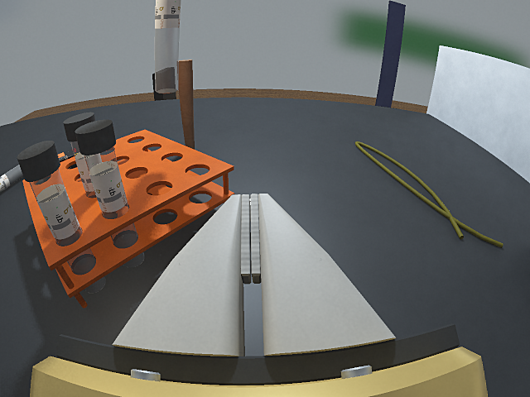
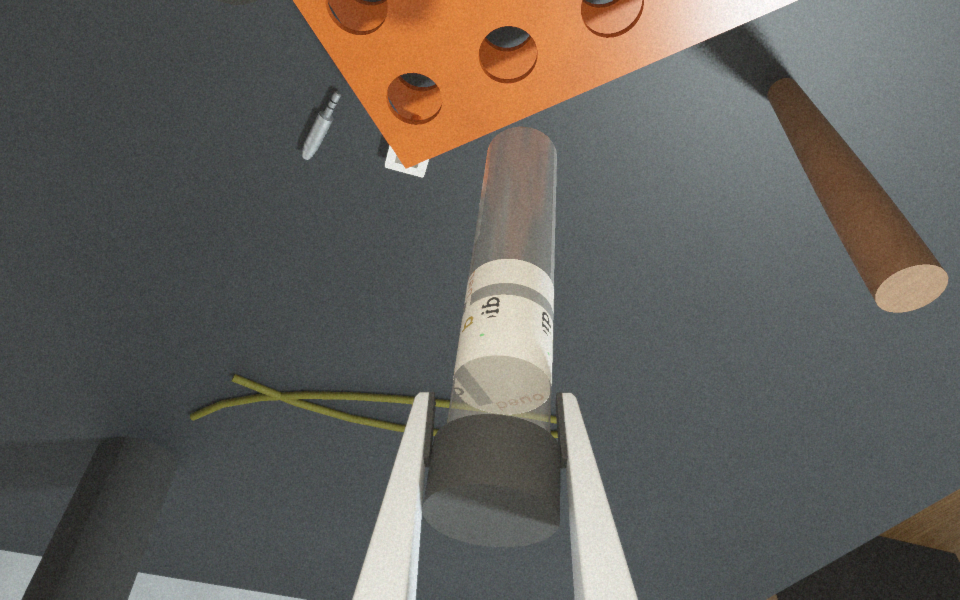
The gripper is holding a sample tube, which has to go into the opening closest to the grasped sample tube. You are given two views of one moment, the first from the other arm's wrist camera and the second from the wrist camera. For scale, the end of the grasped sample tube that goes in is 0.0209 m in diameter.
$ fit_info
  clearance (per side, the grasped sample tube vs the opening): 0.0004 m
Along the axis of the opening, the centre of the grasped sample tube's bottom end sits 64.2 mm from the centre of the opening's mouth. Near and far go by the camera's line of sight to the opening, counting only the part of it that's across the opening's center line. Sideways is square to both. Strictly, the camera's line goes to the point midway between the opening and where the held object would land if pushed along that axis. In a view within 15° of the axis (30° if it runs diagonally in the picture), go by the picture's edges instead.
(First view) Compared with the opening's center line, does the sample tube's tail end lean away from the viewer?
No
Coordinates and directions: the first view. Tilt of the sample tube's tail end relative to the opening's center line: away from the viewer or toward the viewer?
Toward
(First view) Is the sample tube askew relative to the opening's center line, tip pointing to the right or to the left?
Left
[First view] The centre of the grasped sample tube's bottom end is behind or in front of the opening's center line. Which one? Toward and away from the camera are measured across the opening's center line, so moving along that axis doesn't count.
Behind
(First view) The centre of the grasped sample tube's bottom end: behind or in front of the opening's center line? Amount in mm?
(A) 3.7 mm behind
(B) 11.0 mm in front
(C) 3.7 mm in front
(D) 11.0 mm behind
A
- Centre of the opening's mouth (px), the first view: [172, 157]
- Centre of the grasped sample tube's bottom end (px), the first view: [167, 90]
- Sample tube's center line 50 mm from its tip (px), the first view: [167, 35]
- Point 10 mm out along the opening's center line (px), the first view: [170, 147]
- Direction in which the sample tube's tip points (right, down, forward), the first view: [-0.11, 0.80, 0.60]
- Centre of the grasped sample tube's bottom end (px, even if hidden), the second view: [522, 155]
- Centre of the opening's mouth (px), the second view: [508, 55]
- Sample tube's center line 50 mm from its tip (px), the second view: [512, 270]
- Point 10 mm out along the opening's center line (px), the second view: [508, 67]
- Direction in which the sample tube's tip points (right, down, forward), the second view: [0.09, -0.72, 0.68]
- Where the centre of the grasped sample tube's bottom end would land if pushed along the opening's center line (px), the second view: [517, 61]
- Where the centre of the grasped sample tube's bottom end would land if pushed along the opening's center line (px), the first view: [173, 155]
